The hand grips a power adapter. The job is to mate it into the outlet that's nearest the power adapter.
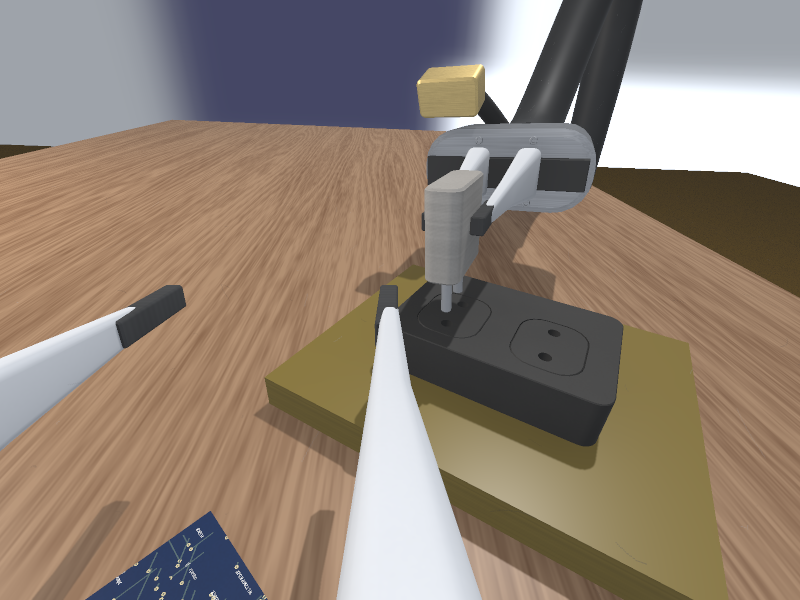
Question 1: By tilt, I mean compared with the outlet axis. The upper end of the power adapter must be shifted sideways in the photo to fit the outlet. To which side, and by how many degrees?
Right, 5°
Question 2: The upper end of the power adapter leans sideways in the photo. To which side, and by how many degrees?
Left, 5°
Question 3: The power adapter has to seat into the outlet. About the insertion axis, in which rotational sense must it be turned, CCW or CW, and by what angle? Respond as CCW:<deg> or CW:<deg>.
CW:7
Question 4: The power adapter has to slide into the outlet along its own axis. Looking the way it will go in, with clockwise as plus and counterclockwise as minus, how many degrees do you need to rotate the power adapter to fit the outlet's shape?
+7°
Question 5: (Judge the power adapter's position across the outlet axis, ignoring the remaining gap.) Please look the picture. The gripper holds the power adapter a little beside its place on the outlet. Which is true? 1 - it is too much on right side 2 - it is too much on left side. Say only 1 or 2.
2
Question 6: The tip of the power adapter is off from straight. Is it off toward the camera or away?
toward
